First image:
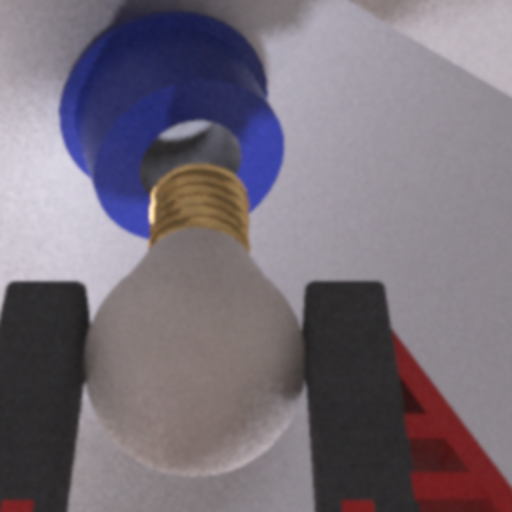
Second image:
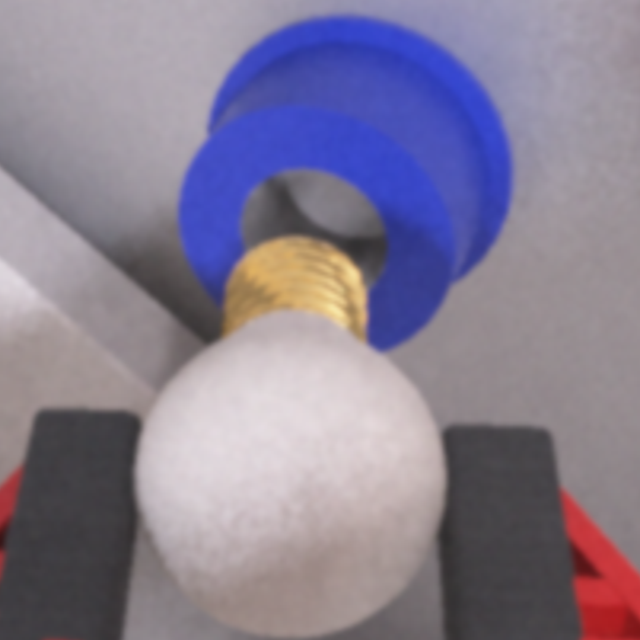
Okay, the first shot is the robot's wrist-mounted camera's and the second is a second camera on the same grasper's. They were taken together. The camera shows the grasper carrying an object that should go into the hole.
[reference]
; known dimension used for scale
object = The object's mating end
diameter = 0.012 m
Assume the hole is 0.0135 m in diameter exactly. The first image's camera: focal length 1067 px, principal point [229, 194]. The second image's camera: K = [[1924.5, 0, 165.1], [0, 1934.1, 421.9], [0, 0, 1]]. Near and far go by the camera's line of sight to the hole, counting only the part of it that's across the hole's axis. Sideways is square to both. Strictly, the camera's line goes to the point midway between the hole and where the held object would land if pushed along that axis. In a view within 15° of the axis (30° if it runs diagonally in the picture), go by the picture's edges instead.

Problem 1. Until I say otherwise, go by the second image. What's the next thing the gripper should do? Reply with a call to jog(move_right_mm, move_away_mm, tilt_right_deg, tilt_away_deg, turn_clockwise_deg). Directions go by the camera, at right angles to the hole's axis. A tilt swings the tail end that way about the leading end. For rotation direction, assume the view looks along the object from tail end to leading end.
jog(-1.2, -0.4, -14, 8, 0)
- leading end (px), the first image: [200, 198]
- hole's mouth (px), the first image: [191, 165]
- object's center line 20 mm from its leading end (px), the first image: [196, 319]
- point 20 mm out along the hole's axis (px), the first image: [236, 266]
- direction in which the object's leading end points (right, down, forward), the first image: [0.00, -0.64, 0.77]
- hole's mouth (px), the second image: [313, 237]
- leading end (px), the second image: [295, 295]
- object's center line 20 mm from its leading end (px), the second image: [290, 433]
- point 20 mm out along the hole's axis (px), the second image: [238, 362]
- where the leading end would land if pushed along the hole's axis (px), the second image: [322, 248]
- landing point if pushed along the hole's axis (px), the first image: [184, 161]
